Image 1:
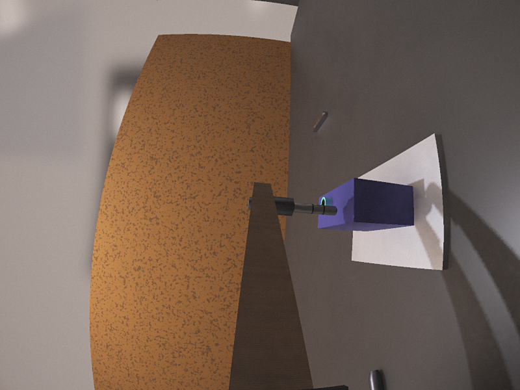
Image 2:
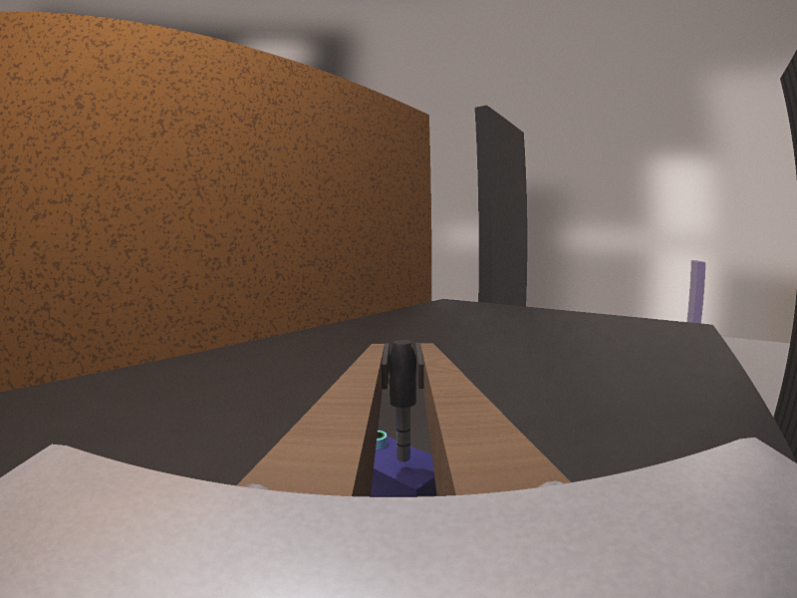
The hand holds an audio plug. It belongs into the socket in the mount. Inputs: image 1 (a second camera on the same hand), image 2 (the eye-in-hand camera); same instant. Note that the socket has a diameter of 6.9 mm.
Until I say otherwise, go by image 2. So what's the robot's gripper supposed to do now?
Shift the audio plug 12.9 mm left and 25.0 mm away from the camera. Then push it straight in.
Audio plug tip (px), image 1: [335, 210]
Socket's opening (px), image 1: [323, 203]
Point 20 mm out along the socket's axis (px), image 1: [298, 201]
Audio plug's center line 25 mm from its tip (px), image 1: [299, 207]
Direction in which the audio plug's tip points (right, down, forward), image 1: [0.99, 0.10, 0.07]
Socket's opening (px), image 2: [376, 435]
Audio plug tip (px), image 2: [403, 459]
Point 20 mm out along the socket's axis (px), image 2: [375, 401]
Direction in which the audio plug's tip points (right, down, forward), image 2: [0.01, 0.99, 0.14]
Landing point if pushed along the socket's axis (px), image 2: [403, 459]
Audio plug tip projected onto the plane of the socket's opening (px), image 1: [336, 210]

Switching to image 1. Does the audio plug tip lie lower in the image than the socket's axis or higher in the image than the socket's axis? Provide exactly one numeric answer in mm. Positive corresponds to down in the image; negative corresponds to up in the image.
4.2

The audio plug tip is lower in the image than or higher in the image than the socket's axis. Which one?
Lower

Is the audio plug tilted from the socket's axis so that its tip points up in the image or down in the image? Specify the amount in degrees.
0°
